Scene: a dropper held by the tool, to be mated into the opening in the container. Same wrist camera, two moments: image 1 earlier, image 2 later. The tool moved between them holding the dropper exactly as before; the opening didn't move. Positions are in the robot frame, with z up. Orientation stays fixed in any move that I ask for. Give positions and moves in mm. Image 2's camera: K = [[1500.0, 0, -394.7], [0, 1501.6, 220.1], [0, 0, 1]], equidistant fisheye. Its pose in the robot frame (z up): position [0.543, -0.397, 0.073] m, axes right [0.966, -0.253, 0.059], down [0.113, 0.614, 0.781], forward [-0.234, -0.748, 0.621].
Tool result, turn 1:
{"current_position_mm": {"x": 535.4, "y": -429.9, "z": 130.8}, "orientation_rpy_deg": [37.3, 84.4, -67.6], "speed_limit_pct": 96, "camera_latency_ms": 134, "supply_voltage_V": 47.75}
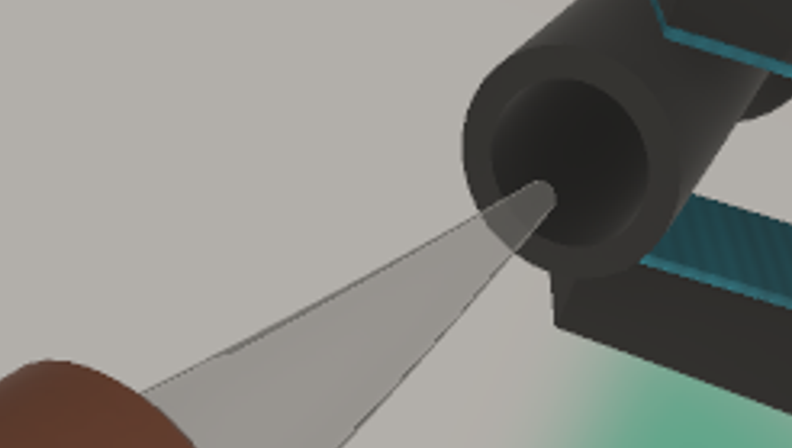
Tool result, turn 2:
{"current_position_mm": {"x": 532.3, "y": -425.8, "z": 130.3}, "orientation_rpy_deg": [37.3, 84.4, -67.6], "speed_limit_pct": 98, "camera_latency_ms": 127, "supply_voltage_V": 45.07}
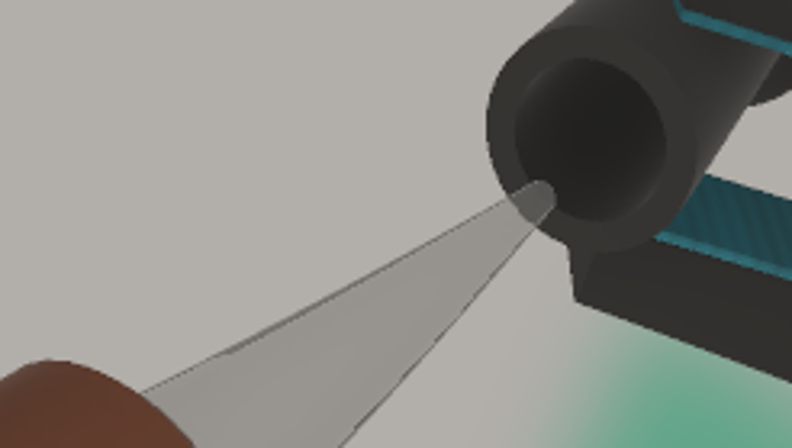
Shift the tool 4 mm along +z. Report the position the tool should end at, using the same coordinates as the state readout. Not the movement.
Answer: {"x": 532.3, "y": -425.8, "z": 134.3}
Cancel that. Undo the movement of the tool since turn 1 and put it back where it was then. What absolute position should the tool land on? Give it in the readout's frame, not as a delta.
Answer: {"x": 535.4, "y": -429.9, "z": 130.8}
